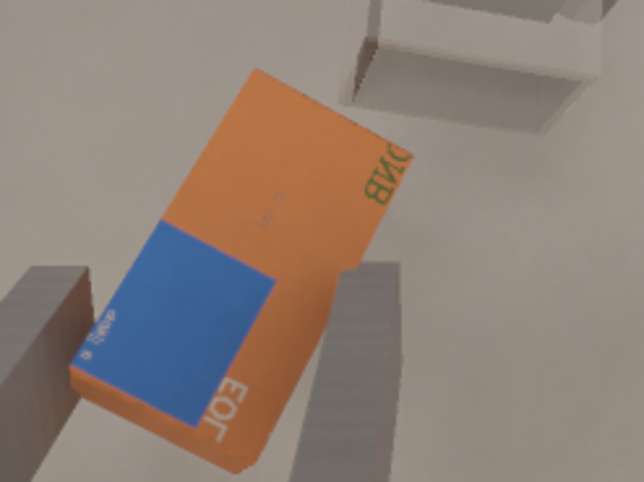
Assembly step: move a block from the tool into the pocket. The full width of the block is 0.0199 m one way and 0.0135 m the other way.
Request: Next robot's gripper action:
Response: Swing the block's rear end 20° right and 4° away from the camera, pivoting on its leading end. Turn it 3° counterclockwise, as seen from its rear end. Shift the block 15 mm right and 3 mm towards the camera. Then push it straight in.

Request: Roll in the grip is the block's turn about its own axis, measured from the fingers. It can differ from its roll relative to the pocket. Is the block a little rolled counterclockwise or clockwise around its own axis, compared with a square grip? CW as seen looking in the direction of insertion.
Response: Clockwise

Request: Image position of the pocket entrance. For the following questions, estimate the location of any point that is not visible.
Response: (463, 93)

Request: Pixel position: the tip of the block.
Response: (324, 130)

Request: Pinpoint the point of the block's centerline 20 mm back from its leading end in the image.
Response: (238, 282)

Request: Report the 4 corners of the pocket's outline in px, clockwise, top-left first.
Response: (377, 47), (582, 81), (536, 132), (352, 103)

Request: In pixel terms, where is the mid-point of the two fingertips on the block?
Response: (222, 309)

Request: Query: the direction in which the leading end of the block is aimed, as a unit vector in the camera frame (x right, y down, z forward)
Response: [0.39, -0.79, 0.47]

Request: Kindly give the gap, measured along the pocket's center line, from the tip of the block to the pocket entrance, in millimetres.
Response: 5

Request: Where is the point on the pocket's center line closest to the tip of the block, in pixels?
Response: (460, 134)

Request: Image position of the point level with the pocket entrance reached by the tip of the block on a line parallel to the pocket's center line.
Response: (329, 89)

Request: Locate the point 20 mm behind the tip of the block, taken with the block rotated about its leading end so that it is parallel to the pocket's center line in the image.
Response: (303, 302)
